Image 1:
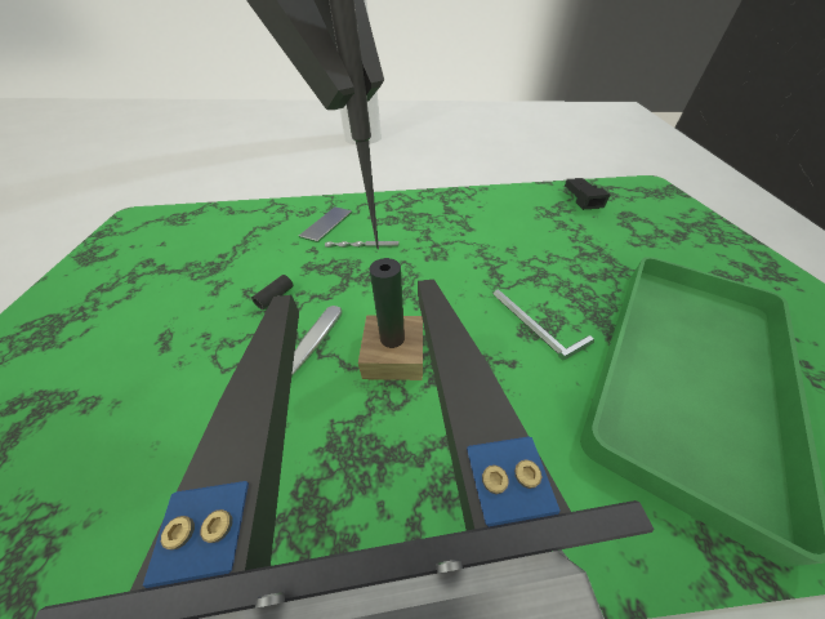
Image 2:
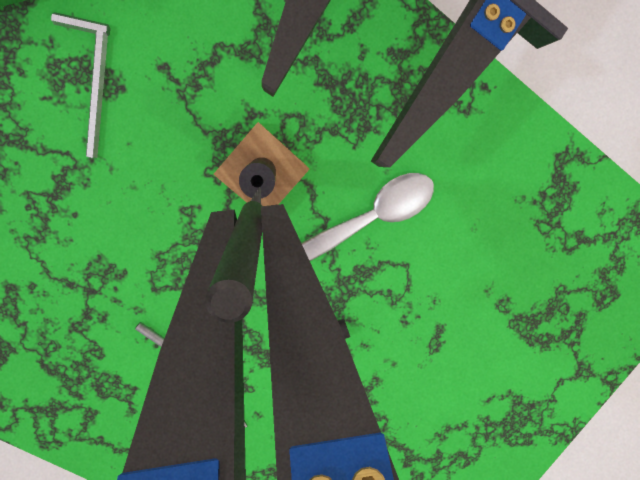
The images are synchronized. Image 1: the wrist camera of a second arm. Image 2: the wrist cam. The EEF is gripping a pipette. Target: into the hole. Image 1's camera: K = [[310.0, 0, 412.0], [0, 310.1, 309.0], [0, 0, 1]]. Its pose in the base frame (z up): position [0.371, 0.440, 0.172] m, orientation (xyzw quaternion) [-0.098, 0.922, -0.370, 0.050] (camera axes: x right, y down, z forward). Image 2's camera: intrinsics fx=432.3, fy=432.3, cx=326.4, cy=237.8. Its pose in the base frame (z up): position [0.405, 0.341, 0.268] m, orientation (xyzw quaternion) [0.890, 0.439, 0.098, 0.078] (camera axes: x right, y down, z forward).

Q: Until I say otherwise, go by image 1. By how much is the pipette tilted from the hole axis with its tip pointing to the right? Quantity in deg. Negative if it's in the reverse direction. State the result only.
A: 1

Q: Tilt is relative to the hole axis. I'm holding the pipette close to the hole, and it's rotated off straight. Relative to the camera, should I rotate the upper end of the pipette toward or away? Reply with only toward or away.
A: toward

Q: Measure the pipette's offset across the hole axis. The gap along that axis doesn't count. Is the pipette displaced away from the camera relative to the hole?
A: Yes

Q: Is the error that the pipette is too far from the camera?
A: Yes
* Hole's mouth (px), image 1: [385, 267]
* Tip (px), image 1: [377, 248]
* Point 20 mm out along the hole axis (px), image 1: [381, 233]
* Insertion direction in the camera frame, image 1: [0.02, 0.69, 0.72]
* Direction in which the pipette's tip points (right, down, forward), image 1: [0.05, 0.71, 0.70]
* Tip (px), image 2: [259, 188]
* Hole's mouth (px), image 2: [257, 181]
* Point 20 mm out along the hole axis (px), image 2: [254, 186]
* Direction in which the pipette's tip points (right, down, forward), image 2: [-0.11, -0.26, 0.96]
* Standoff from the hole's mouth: 11.0 mm
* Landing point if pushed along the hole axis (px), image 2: [260, 186]
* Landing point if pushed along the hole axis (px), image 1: [380, 266]

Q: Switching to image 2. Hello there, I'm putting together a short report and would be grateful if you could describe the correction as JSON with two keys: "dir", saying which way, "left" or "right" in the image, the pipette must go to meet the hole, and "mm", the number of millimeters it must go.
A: {"dir": "left", "mm": 1.5}

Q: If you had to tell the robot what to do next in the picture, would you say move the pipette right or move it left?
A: I'd say move it left.
